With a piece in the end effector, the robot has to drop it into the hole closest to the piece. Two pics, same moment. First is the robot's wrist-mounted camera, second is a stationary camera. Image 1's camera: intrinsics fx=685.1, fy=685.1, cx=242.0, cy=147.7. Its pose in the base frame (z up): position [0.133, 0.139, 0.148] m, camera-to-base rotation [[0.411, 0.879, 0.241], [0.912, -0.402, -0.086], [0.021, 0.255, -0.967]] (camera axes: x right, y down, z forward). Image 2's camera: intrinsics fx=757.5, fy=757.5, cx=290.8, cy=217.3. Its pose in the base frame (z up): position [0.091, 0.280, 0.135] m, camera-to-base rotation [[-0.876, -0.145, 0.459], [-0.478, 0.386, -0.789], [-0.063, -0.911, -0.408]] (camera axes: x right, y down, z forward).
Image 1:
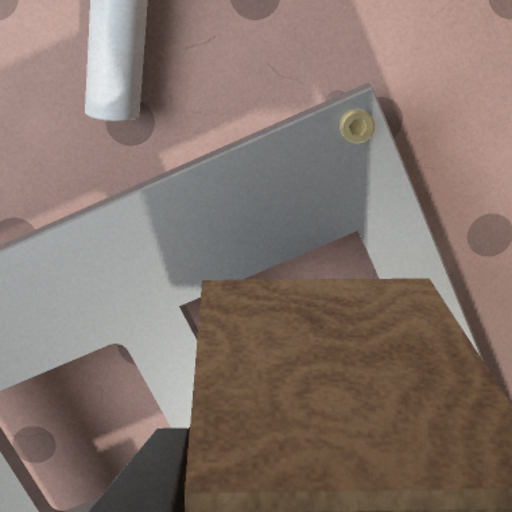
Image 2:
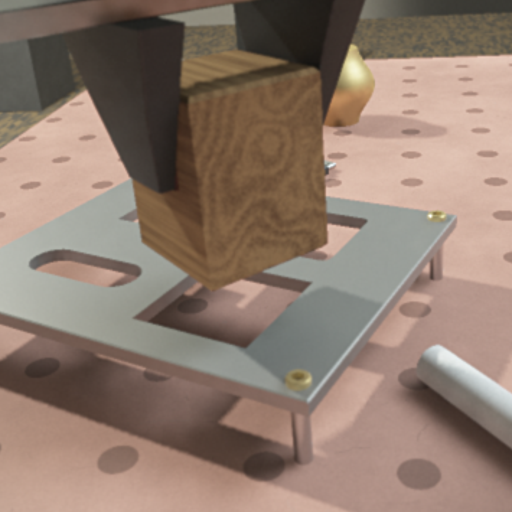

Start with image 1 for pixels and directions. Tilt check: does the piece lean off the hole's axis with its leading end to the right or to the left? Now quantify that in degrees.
0°

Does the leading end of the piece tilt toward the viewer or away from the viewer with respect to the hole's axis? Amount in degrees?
0°

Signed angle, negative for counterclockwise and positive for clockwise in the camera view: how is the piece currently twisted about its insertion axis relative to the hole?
24°

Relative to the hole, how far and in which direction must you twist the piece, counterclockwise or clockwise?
Twist it 24° counterclockwise.

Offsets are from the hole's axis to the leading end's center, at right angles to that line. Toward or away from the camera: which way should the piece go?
Away from the camera

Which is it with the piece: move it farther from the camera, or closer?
Move it farther from the camera, 6.4 mm.

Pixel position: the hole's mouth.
(305, 348)

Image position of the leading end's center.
(312, 375)

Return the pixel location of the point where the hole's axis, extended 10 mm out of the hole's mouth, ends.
(311, 376)

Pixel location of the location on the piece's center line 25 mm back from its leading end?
(333, 479)

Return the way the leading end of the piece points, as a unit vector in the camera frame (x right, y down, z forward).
[-0.02, -0.25, 0.97]

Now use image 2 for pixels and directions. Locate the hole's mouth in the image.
(224, 299)

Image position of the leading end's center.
(233, 246)

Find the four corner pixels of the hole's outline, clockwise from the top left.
(131, 318), (207, 260), (312, 282), (245, 348)

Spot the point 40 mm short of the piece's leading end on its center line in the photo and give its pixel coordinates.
(219, 107)

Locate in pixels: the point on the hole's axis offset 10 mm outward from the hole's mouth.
(221, 269)

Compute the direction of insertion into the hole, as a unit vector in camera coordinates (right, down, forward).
[0.06, 0.91, 0.41]

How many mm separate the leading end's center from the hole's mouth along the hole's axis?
19.3 mm

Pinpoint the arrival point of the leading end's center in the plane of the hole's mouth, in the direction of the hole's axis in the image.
(239, 306)

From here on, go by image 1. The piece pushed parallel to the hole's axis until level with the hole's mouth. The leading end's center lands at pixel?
(300, 320)

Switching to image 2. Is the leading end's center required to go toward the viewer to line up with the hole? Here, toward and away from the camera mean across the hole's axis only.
No
